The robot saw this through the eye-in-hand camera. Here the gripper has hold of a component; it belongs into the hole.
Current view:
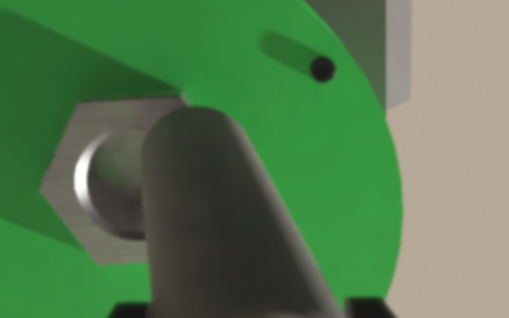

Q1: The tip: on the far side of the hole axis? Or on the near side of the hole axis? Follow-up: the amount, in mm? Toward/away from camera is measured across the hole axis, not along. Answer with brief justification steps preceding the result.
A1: Tip at (196, 161), hole at (137, 184)
Gap along the axis ≈ 23.2 mm
Pushed straight in, it lands at (198, 136)
Its miss has a component of 59.2 px to the near side
Scale that way ≈ 3.8 px/mm
Offset = 59.2 / 3.8 = 15.6 mm
Answer: Near side, 15.6 mm

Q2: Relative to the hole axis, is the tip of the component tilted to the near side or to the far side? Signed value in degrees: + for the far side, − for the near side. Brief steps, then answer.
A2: Tip at (196, 161)
50 mm back along its center line: (219, 238)
If it were straight, that would be at (189, 240)
The difference has a component of 6.4 px to the near side
At about 5.34 px/mm, that's 6.4 / 5.34 = 1.2 mm
Its rear end leans asin(1.2 / 50) = 1° that way, so its tip points to the far side
Answer: +1
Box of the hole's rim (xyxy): [83, 132, 190, 234]
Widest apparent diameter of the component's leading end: 113 px
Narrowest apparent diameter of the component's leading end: 108 px
